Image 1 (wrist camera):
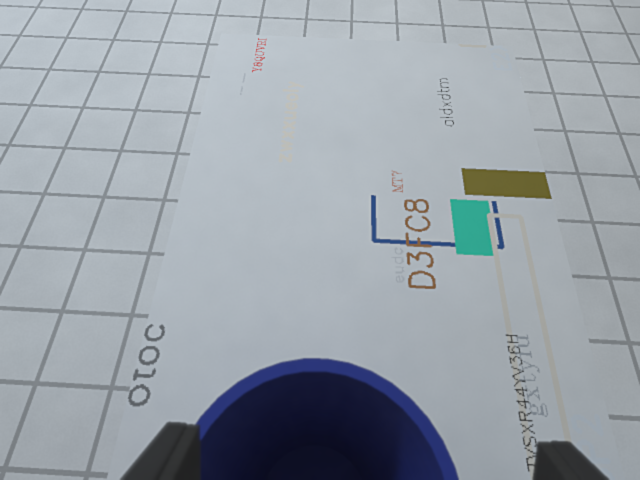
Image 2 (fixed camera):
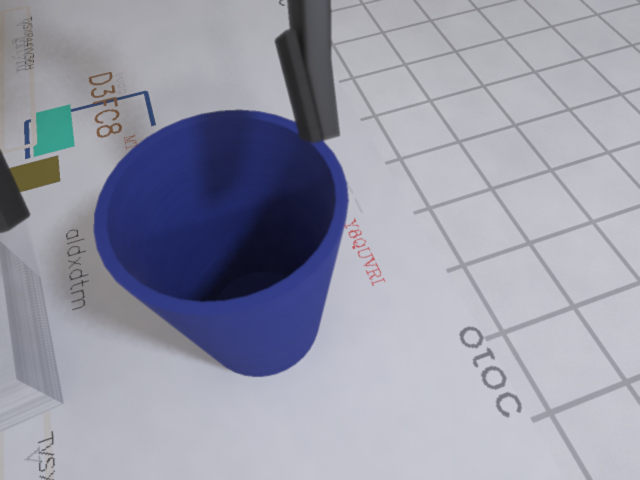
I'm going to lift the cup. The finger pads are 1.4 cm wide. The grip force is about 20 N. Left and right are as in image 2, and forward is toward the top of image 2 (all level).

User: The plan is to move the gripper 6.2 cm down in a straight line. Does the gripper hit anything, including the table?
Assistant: Yes
